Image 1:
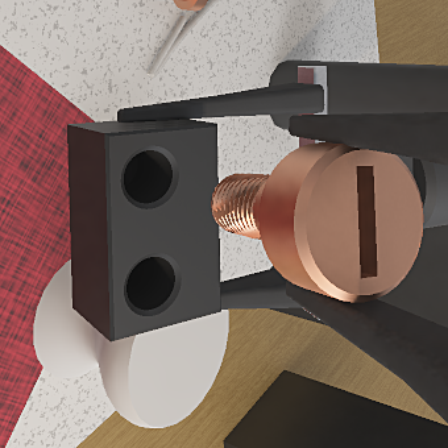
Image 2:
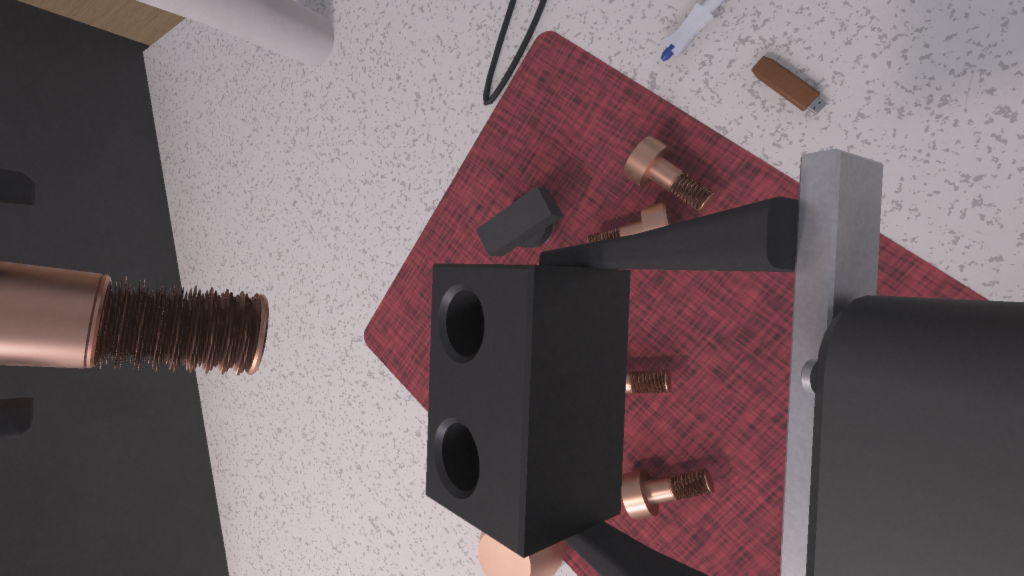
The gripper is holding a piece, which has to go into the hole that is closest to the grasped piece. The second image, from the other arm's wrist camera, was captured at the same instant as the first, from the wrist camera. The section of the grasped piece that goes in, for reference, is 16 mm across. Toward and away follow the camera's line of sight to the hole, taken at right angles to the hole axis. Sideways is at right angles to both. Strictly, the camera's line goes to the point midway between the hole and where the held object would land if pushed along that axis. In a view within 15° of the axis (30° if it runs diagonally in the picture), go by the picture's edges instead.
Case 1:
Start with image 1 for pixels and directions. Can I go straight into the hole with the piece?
Not yet. Swing the piece's tail end 4° toward the bottom of the picture and 9° further from the camera, pivoting on its tip. Move the piece 0.7 mm toward the bottom of the picture and 2.0 mm nearer to the camera. Then push it straight in.
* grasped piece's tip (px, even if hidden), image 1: (237, 203)
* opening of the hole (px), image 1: (150, 177)
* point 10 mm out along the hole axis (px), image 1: (164, 182)
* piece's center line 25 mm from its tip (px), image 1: (283, 209)
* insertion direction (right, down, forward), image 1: [-0.57, -0.02, 0.82]
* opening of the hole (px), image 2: (459, 323)
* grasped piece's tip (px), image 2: (259, 334)
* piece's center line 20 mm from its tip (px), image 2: (130, 323)
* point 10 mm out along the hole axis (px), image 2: (426, 324)
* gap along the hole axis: 48.5 mm
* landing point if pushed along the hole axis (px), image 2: (464, 324)
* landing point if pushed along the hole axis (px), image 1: (156, 177)
